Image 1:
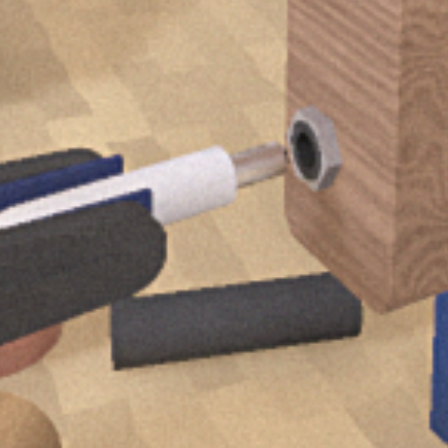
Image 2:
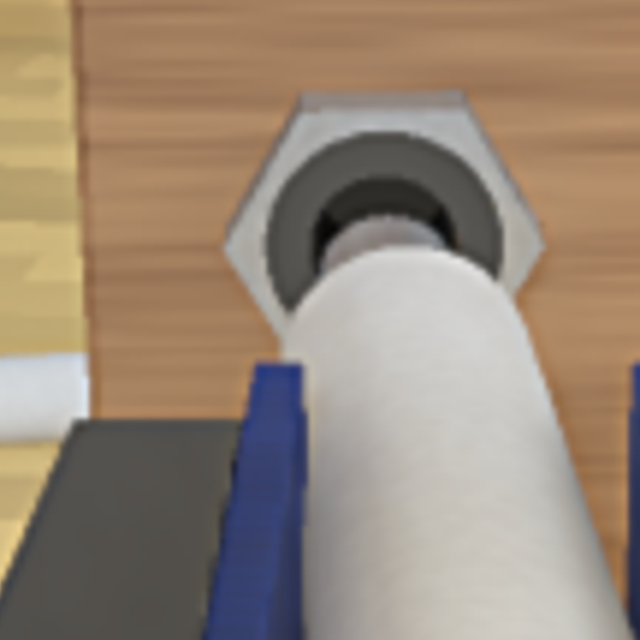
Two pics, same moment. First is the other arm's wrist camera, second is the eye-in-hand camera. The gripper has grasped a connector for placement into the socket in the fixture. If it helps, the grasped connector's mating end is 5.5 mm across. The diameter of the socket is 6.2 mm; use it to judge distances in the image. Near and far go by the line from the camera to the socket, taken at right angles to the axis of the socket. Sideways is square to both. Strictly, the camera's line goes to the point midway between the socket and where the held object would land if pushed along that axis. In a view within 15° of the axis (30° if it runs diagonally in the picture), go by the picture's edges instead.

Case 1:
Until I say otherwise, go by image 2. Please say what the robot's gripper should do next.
Tilt the connector's tail end 3.1° left, pivoting on its tip. Then slide it straight in.
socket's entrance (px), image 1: (306, 150)
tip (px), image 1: (281, 156)
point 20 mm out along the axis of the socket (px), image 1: (193, 183)
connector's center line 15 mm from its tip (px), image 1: (199, 182)
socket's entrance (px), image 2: (384, 247)
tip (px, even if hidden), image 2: (385, 277)
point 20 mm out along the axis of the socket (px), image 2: (391, 424)
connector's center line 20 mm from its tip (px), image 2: (425, 457)
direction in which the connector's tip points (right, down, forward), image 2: [-0.09, -0.34, 0.94]
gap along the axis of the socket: 4 mm
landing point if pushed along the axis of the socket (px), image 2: (384, 243)
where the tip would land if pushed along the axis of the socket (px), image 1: (306, 149)
